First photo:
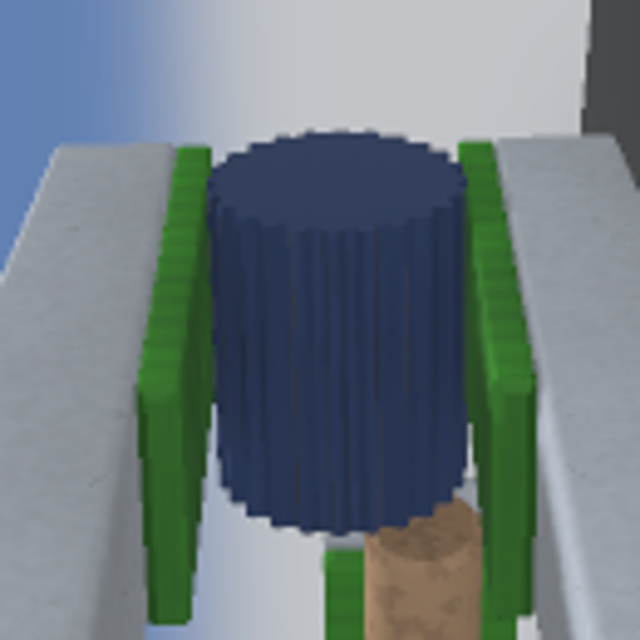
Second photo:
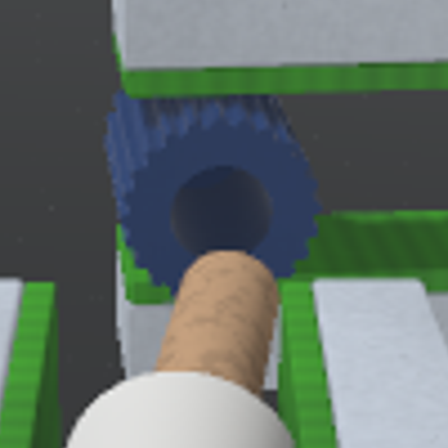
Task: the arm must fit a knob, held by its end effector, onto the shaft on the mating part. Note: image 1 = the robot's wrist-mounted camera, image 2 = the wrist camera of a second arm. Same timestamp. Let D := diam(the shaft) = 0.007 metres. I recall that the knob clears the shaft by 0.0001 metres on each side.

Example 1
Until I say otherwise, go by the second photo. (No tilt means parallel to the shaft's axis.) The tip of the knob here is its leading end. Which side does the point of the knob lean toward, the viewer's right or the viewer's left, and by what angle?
The viewer's right, 12°
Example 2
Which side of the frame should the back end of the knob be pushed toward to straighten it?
Right
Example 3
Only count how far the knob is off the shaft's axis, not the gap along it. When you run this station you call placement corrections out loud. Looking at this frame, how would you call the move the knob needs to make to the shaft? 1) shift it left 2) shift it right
2
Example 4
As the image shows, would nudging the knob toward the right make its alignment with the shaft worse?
No
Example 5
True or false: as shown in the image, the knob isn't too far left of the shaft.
False
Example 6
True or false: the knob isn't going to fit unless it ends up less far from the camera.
False
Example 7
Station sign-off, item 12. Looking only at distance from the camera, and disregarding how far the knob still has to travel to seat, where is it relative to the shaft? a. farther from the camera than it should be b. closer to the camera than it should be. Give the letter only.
b
